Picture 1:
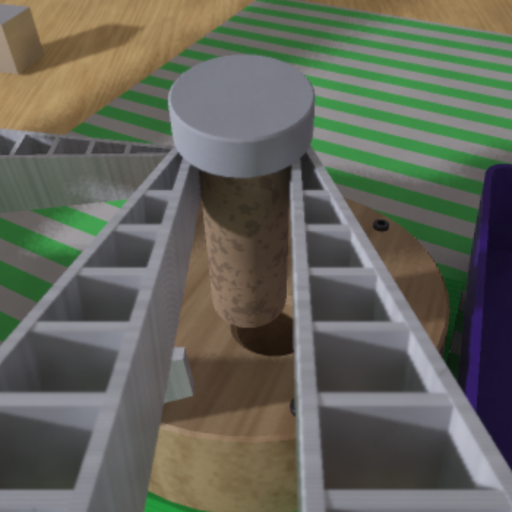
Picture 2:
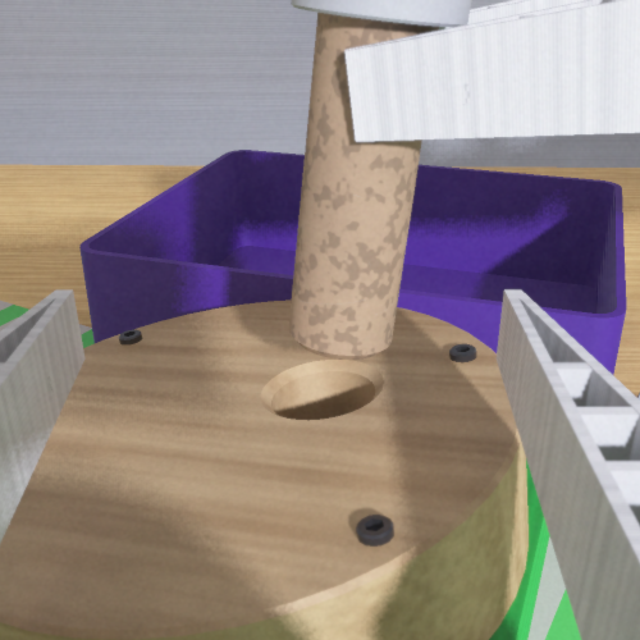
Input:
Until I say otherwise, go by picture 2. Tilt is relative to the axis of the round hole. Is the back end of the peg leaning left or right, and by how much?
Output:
Right, 14°

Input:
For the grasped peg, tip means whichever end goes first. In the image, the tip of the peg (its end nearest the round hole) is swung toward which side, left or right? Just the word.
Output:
left

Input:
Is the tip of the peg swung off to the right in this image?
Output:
No.

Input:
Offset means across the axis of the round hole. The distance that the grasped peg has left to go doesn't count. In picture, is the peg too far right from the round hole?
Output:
Yes

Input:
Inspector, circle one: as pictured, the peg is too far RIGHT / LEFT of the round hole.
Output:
Right

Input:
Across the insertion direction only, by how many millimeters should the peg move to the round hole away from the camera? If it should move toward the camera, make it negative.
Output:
+7.4 mm

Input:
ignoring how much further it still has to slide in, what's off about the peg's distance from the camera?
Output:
it's too close
